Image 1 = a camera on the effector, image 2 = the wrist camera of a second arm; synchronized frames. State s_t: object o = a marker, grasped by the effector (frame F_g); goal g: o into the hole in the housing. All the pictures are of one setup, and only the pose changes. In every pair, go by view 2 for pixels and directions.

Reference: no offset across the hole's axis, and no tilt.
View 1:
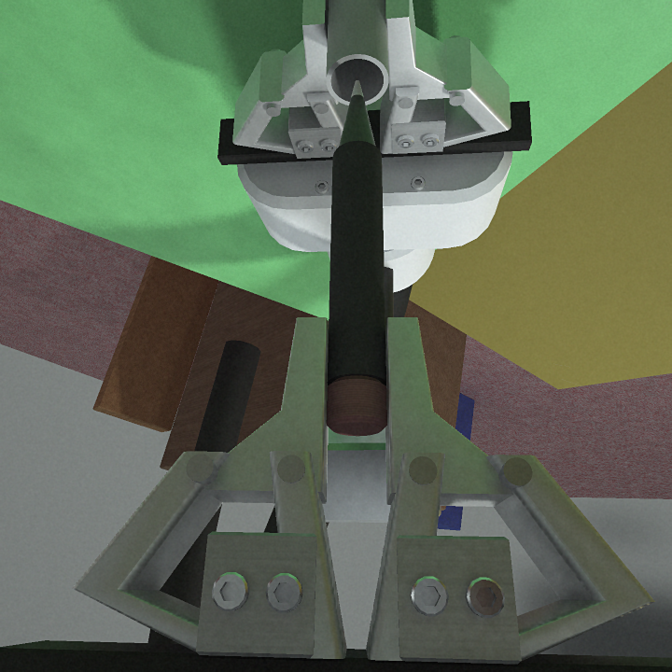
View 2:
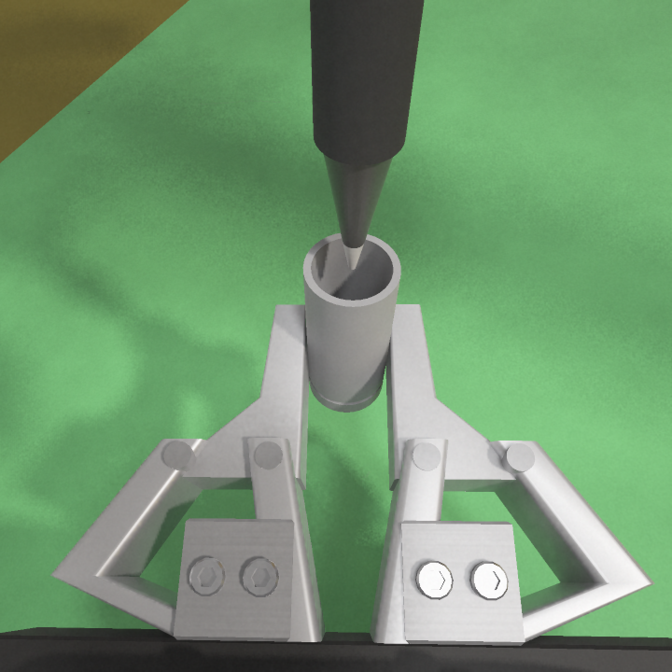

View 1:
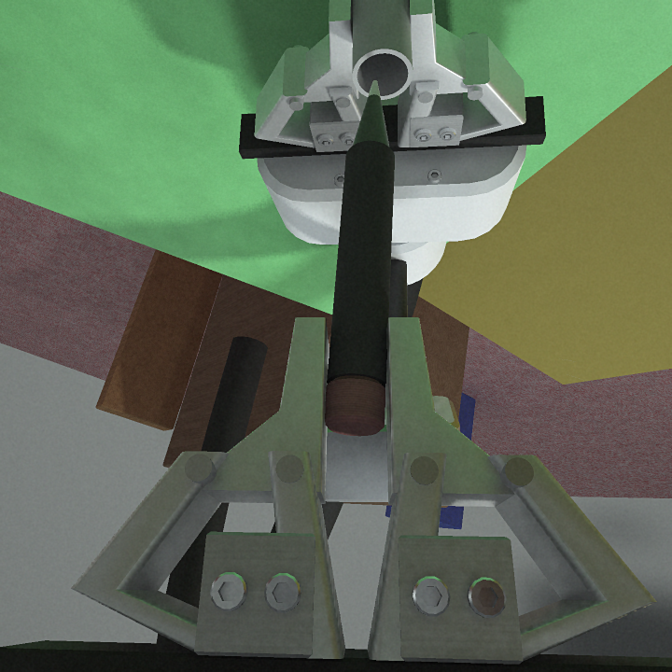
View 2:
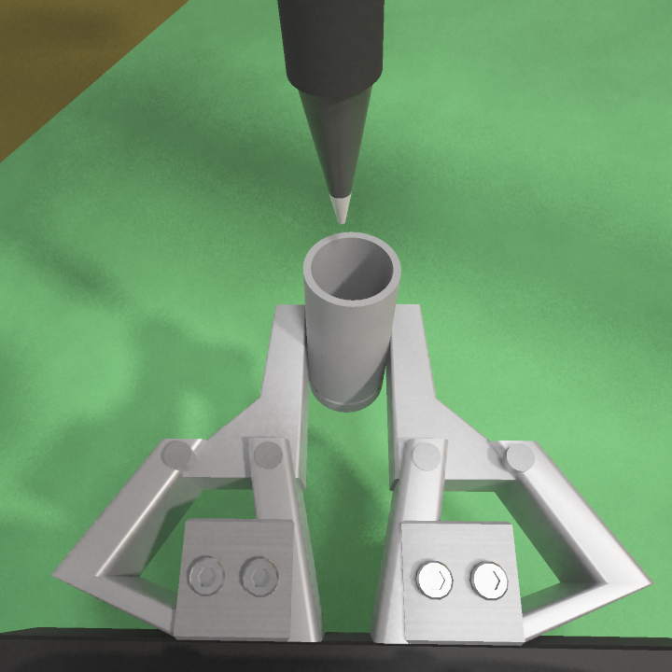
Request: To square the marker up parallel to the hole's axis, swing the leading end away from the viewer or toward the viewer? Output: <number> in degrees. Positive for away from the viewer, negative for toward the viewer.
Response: 0
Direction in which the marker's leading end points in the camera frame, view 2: [0.05, 0.55, 0.83]

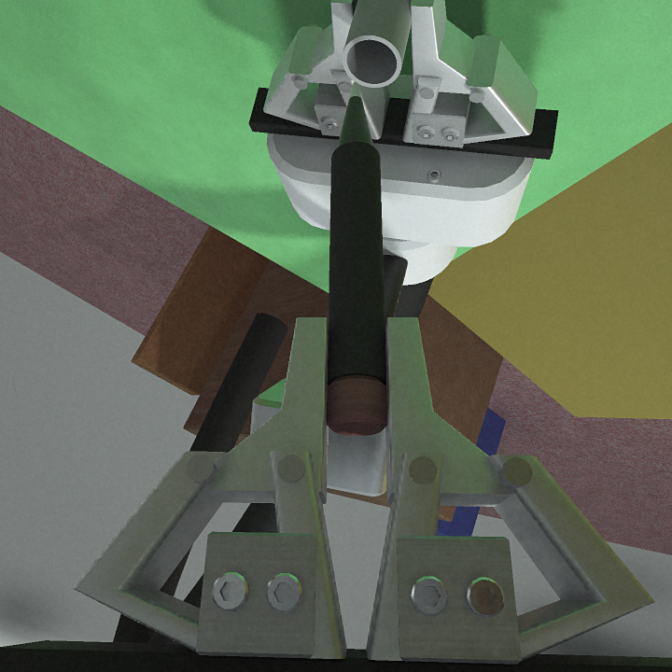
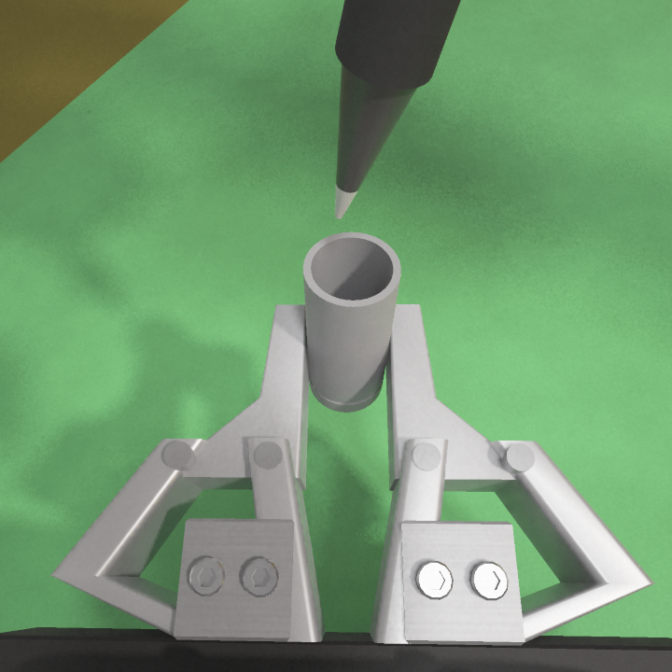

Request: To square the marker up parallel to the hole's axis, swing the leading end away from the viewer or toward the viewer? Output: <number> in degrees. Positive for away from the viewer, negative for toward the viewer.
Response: 0
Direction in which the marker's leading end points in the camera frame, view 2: [-0.20, 0.53, 0.82]
